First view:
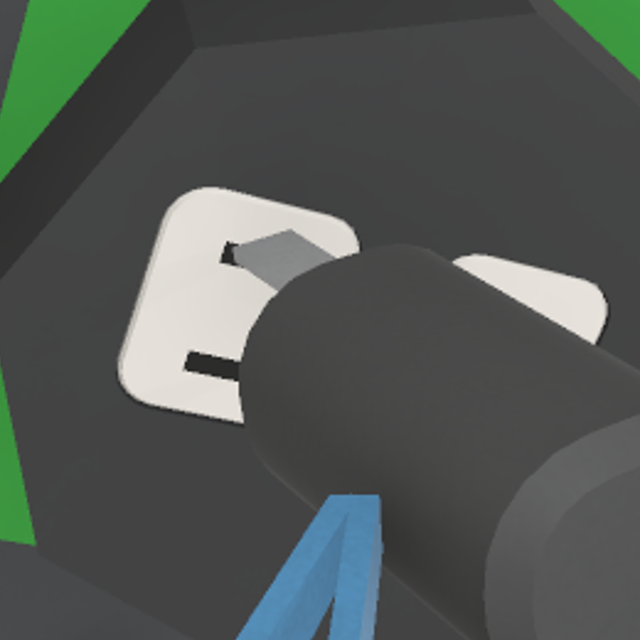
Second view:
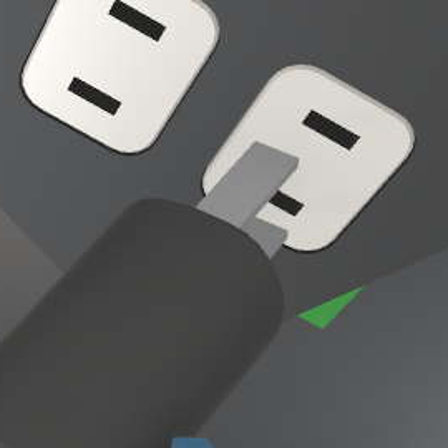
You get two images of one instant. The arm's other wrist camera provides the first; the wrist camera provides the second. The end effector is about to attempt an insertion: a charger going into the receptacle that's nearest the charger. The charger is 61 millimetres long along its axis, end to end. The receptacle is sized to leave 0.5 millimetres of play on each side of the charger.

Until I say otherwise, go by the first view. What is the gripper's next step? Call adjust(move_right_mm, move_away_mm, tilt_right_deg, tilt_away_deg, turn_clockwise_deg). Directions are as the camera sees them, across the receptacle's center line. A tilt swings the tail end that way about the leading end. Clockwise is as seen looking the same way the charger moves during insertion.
adjust(-3.3, 2.0, -20, 5, 24)
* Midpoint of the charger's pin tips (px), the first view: [269, 304]
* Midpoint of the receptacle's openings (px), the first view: [238, 314]
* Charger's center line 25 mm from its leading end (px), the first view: [398, 394]
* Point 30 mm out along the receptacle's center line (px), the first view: [282, 488]
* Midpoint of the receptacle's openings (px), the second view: [302, 165]
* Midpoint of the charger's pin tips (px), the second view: [273, 189]
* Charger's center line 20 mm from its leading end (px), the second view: [190, 285]
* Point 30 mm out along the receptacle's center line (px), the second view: [259, 316]
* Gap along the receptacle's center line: 3 mm
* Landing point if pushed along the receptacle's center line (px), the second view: [277, 176]
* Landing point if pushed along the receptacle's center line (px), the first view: [265, 289]
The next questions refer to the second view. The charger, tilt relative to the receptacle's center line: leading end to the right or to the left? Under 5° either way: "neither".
Right
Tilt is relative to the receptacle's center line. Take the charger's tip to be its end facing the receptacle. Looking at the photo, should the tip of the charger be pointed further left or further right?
It should be pointed further left.
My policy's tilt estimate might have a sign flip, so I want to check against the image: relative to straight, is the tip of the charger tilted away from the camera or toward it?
The tip is tilted toward the camera.
